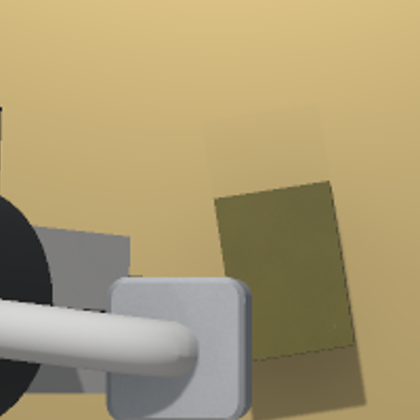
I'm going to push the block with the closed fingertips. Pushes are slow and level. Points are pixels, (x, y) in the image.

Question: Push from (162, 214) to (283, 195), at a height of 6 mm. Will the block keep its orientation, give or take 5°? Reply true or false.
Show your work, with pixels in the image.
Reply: In the image, it goes mostly right.
The center of mass is at (286, 273).
The push's line passes above the center of mass.
Pushing right, above the center of mass, turns it clockwise.
Answer: false
